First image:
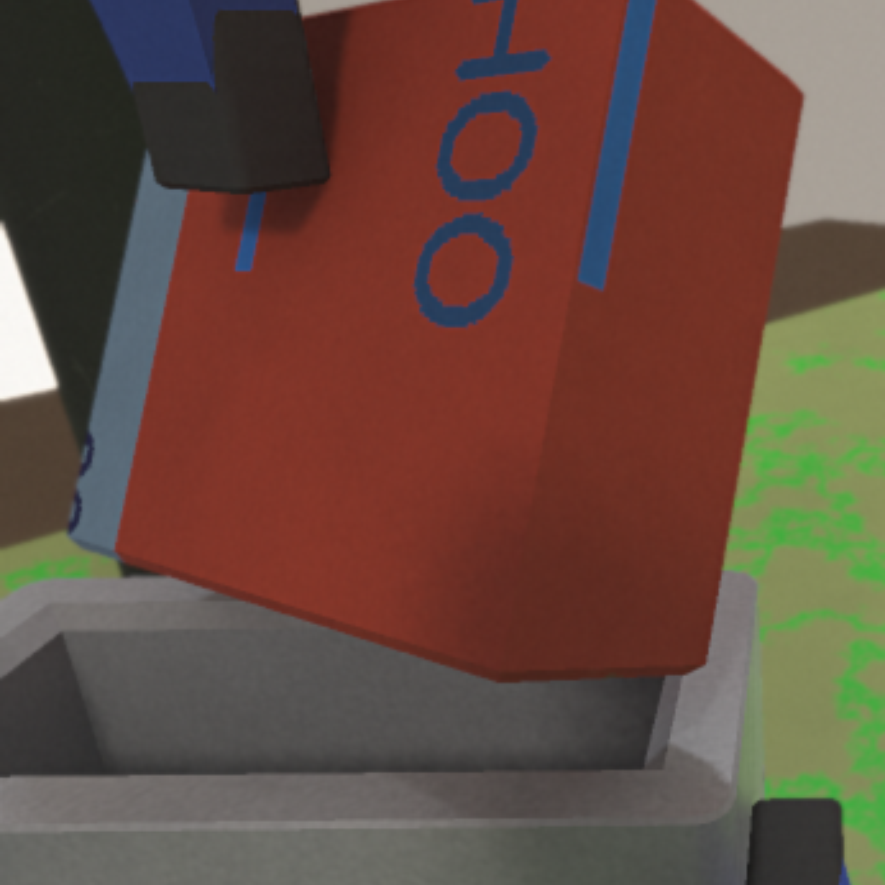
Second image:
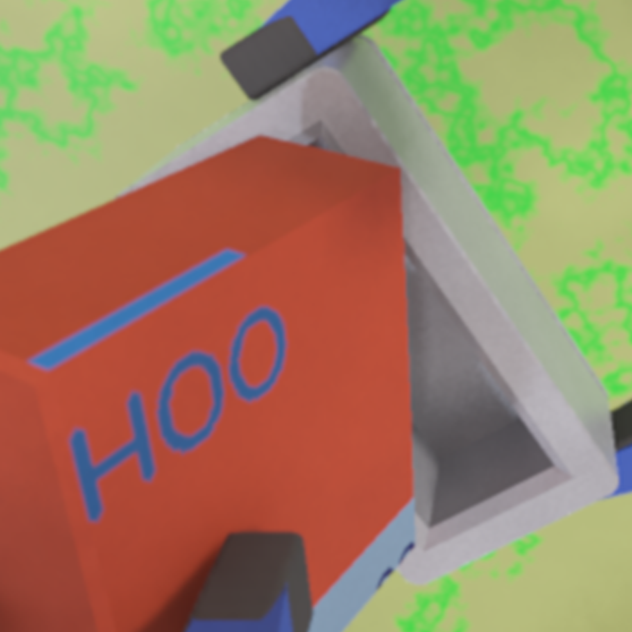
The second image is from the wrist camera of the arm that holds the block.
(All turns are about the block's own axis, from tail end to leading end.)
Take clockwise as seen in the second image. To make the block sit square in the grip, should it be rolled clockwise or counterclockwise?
Counterclockwise

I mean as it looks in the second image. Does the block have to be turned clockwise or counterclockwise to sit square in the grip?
Counterclockwise

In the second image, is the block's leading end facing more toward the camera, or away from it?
Away
